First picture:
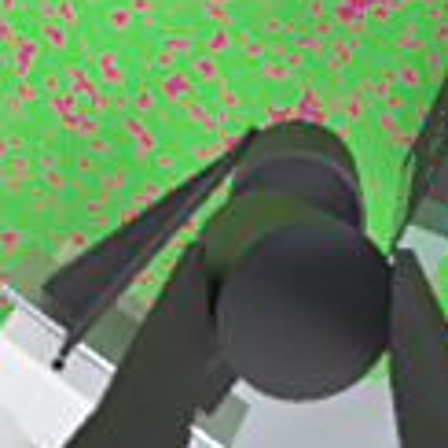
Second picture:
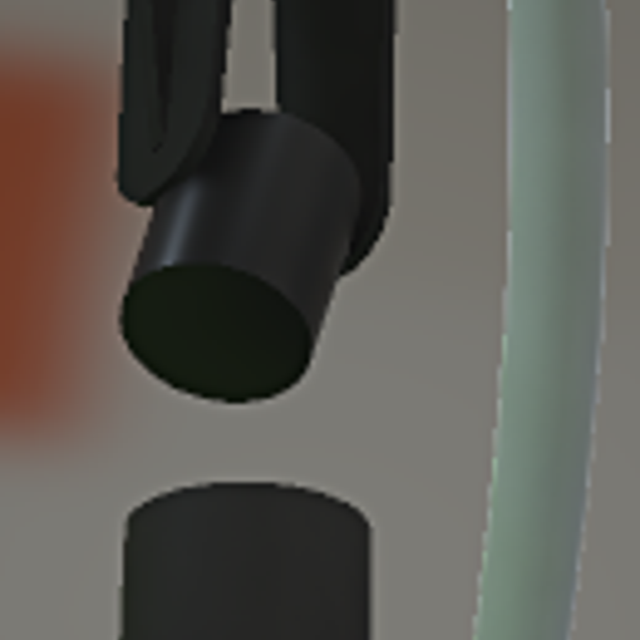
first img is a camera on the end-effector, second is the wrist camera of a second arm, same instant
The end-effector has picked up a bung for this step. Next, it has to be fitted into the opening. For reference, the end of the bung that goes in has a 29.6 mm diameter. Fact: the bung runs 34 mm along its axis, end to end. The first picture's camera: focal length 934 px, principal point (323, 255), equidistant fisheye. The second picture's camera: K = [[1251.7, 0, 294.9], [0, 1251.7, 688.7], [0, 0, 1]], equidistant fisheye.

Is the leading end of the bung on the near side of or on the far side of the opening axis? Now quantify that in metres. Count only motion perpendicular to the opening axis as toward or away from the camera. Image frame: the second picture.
0.004 m to the near side
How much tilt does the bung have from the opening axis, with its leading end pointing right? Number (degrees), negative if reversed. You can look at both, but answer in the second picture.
-11
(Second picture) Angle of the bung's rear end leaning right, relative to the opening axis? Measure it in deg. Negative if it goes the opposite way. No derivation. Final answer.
+11
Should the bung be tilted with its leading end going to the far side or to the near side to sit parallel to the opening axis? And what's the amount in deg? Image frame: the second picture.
13 degrees to the far side
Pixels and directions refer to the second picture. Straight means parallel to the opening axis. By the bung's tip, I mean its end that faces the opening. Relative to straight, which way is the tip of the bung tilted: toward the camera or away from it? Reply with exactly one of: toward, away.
toward
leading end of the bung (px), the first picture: (260, 259)
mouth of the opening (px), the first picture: (294, 221)
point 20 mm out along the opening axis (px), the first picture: (293, 248)
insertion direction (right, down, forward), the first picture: [-0.01, -0.31, 0.95]
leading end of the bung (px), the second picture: (214, 336)
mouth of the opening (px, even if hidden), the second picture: (247, 533)
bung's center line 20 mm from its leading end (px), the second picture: (244, 245)
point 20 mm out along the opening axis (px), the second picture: (250, 402)
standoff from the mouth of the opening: 0.029 m
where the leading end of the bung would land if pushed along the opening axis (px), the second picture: (208, 522)
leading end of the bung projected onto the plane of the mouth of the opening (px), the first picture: (266, 219)
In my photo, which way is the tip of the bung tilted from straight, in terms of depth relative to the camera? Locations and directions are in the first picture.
Away from the camera
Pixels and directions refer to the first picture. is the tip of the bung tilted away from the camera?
yes
